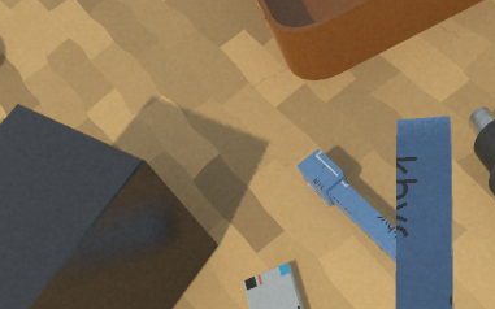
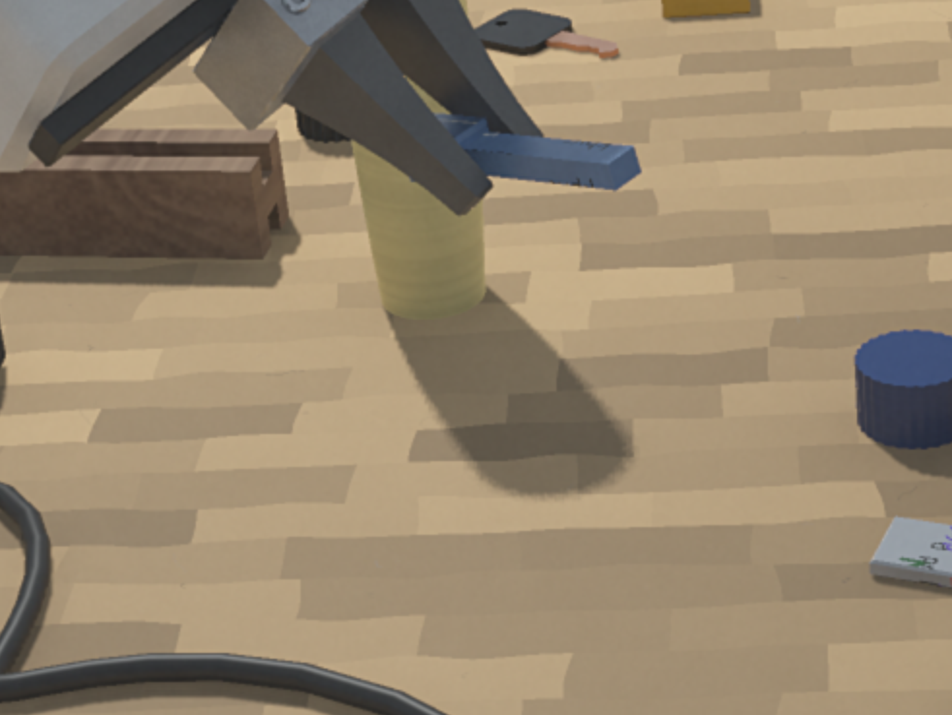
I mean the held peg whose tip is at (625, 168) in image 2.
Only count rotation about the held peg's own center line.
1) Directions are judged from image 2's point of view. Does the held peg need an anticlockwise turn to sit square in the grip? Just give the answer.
Yes

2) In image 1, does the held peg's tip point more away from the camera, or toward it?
Away

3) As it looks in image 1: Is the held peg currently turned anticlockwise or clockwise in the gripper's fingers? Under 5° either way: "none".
Anticlockwise
